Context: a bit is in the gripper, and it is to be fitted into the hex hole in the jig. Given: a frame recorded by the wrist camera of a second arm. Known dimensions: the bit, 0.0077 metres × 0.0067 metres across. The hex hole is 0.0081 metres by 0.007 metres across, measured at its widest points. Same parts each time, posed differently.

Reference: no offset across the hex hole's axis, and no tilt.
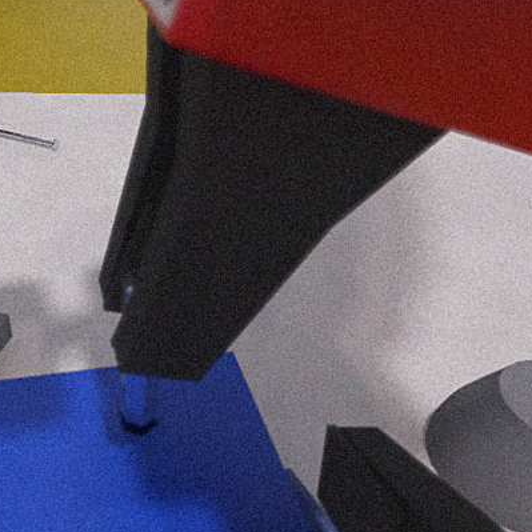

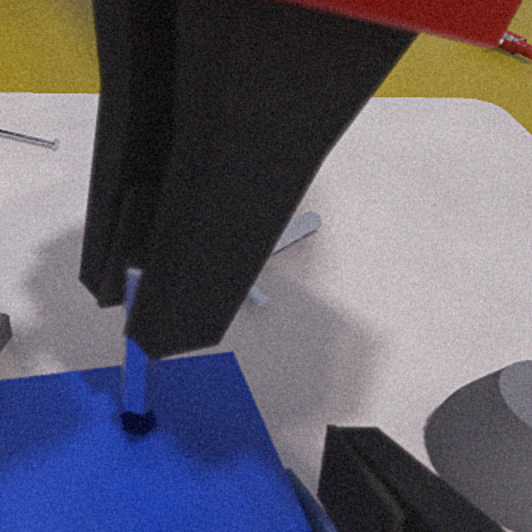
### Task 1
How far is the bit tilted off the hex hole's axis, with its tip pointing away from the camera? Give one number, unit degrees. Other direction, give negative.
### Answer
0
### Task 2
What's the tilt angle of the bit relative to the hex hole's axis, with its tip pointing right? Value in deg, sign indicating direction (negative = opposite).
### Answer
0
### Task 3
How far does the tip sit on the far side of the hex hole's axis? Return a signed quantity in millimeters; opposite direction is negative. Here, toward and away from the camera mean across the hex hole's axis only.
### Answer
0.0
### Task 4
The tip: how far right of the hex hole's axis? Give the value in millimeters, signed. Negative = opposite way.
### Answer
0.0
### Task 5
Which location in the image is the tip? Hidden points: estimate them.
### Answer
(139, 400)

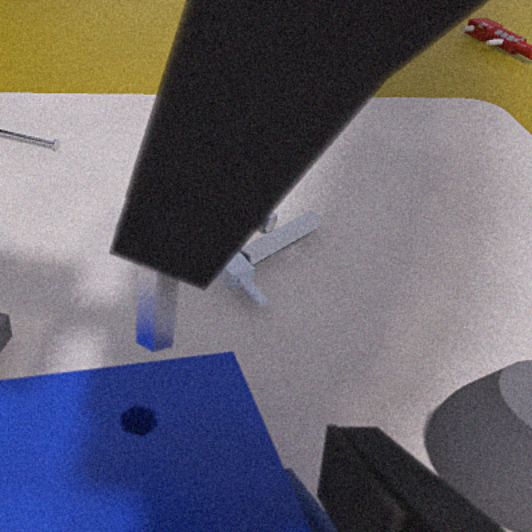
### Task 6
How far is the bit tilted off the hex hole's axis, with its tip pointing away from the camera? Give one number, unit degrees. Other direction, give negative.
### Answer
-1
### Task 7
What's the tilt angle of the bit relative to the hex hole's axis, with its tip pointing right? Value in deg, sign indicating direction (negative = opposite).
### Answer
0
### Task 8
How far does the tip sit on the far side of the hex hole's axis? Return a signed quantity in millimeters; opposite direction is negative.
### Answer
0.6
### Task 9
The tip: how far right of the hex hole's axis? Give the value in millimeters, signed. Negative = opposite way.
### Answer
2.4
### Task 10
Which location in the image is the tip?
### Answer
(155, 338)

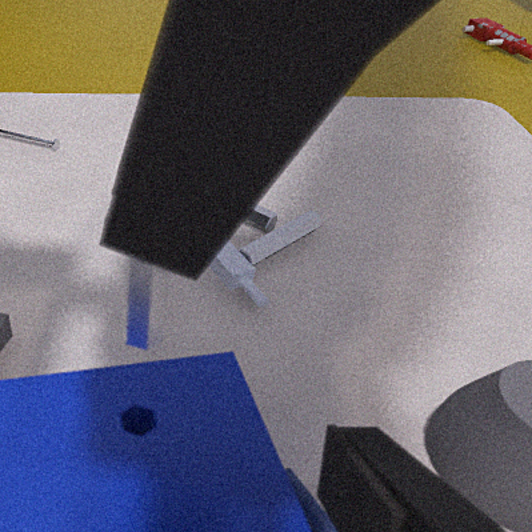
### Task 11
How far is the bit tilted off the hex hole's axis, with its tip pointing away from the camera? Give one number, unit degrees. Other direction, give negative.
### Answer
-3
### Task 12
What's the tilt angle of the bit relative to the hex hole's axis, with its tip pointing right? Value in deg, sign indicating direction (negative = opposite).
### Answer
-1
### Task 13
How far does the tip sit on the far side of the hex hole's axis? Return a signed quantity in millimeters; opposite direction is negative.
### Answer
0.0
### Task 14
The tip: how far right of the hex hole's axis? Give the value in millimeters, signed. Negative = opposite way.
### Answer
0.0
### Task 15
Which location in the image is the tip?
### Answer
(142, 337)

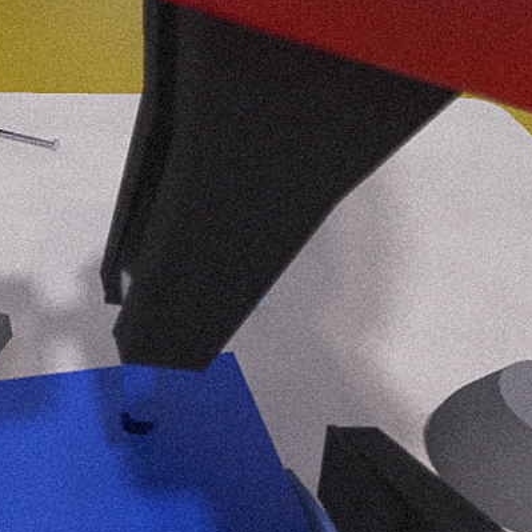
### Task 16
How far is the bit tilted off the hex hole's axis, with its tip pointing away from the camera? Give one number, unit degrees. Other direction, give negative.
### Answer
-1
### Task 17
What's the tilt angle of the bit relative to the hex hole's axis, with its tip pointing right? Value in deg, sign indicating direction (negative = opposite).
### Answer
1
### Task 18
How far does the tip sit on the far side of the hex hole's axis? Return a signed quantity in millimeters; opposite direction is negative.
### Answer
-1.5
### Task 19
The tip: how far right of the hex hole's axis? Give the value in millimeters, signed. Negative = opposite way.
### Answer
1.0
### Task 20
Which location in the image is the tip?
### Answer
(143, 409)

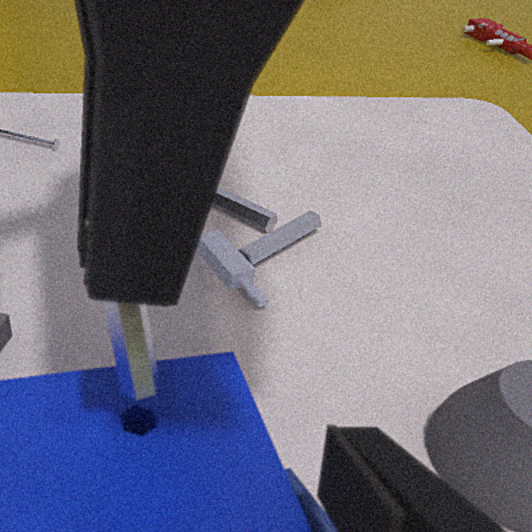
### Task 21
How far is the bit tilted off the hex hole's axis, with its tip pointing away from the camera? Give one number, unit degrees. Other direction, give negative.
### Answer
-15
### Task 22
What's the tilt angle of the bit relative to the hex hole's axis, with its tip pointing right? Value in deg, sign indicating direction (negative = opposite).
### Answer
11
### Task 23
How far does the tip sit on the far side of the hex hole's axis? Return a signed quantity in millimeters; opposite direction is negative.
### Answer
-1.4
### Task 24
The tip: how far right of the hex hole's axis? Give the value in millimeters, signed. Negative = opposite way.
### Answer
0.3
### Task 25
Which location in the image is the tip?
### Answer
(141, 389)

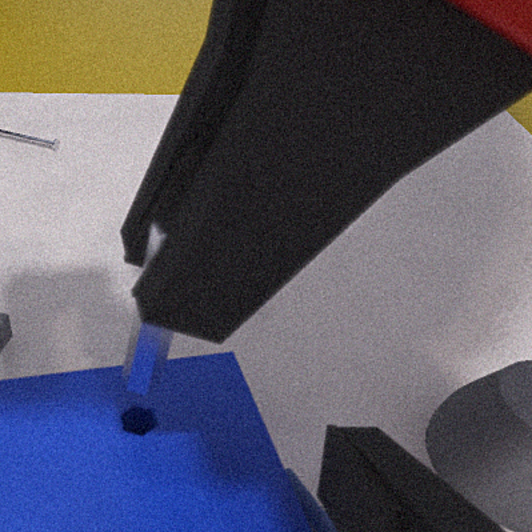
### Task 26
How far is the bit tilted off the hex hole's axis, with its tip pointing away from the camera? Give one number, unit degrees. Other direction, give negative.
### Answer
-2
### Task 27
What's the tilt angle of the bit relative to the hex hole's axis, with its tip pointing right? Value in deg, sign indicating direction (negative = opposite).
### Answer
-7
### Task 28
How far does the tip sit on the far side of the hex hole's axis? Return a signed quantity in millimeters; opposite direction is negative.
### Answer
0.0
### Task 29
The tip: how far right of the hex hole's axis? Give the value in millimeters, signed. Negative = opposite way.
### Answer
0.0
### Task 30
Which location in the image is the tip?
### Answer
(140, 381)

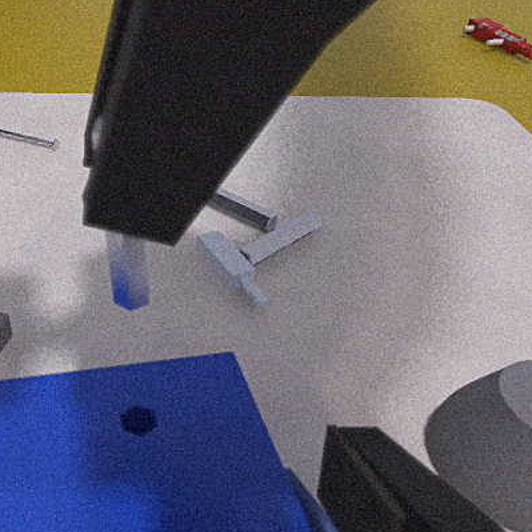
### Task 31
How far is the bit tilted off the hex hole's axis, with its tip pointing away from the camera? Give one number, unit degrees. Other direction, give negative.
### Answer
3
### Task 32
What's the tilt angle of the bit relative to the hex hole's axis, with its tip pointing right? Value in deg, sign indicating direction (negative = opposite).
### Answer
5
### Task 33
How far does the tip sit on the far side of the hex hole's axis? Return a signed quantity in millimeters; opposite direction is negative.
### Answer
9.3
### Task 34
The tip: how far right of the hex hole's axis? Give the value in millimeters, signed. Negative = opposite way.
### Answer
-2.0
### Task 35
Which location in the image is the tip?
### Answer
(132, 298)
